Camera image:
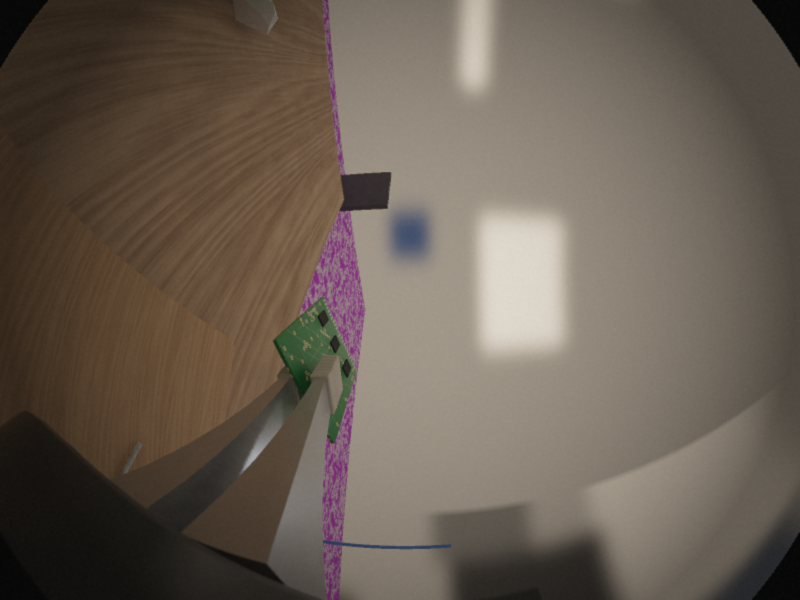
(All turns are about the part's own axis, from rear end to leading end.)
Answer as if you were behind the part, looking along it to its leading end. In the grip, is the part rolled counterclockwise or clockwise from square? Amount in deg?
counterclockwise, 19°
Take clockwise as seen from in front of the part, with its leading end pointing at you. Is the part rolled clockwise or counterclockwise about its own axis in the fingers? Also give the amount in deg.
clockwise, 19°
